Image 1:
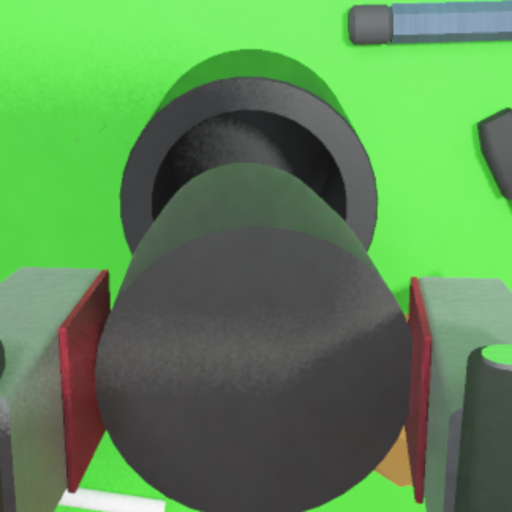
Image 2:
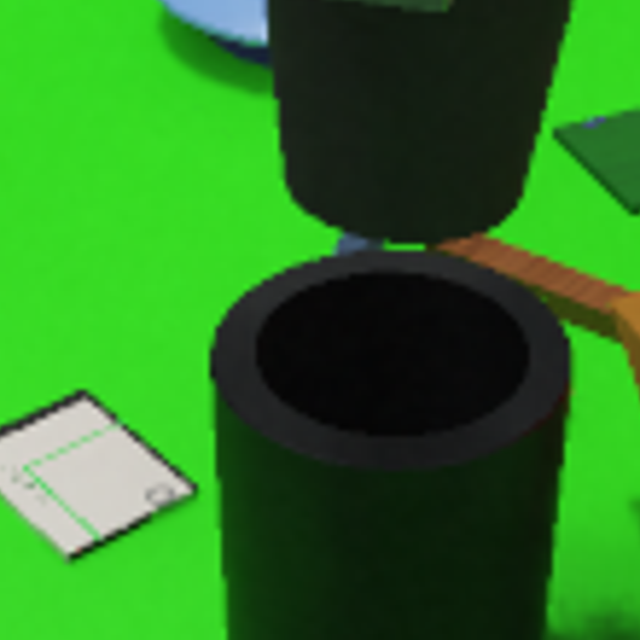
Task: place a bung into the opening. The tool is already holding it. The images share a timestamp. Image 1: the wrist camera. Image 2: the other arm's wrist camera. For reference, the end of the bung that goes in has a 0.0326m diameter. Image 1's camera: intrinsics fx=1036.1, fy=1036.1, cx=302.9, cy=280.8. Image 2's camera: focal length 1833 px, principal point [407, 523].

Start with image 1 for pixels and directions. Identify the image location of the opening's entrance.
[249, 207]
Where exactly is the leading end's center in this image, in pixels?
[245, 251]
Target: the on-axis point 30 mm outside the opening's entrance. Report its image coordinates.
[248, 256]
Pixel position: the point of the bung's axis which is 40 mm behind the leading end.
[255, 359]
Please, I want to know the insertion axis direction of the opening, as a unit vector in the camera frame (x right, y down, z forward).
[-0.04, -0.30, 0.95]
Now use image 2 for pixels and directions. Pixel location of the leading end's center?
[403, 180]
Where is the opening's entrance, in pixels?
[392, 349]
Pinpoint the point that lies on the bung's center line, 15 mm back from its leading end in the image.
[412, 57]
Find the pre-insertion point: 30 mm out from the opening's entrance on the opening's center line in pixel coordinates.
[397, 131]
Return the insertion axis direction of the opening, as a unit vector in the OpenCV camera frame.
[-0.03, 0.74, 0.67]
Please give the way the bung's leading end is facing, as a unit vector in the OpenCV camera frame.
[-0.07, 0.76, 0.65]
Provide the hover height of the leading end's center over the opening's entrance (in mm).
24 mm
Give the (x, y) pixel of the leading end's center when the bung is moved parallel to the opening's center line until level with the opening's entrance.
[398, 352]
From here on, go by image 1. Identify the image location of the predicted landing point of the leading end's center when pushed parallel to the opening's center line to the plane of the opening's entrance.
[247, 213]
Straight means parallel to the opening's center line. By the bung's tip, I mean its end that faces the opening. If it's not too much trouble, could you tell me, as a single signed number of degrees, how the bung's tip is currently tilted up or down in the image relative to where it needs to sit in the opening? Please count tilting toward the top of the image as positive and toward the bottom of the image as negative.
+2°
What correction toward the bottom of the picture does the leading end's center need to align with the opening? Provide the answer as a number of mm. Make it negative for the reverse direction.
-1
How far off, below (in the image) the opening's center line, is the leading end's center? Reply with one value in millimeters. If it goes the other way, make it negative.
1
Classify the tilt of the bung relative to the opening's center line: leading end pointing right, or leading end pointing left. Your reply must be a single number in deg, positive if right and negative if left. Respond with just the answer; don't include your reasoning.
-2
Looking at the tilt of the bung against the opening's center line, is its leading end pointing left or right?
left
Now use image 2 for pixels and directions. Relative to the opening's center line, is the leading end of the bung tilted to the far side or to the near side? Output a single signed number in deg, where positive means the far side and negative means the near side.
-2
